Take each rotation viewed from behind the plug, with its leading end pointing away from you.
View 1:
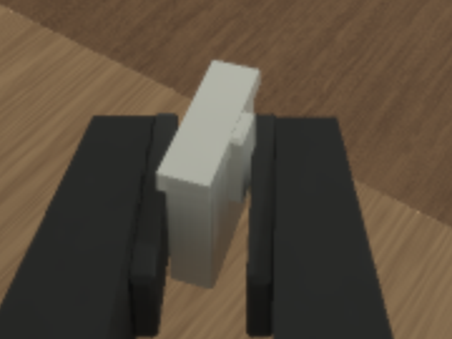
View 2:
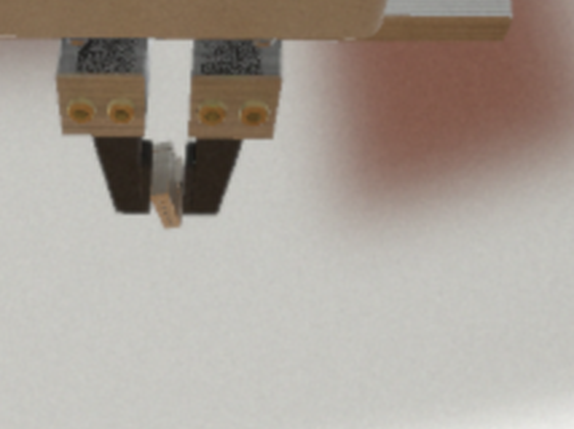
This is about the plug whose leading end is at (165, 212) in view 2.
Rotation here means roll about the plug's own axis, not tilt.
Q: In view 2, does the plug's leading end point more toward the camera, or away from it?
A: Toward
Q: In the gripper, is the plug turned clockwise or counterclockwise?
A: Clockwise
